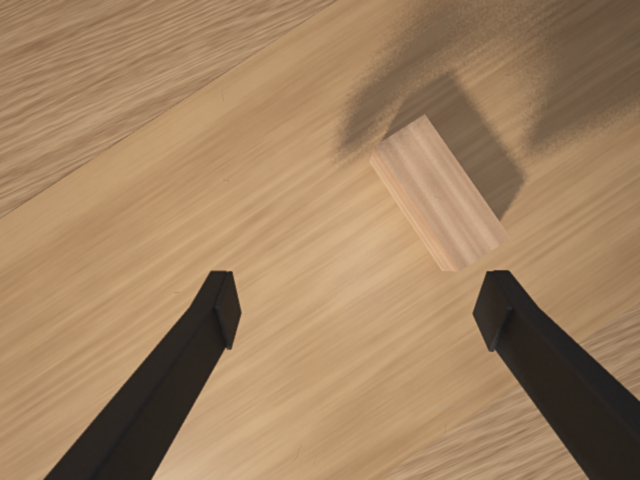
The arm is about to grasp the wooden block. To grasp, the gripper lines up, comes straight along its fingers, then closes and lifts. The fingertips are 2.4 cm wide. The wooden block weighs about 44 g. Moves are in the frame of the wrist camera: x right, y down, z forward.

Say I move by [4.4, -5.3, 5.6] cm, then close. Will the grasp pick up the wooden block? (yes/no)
yes
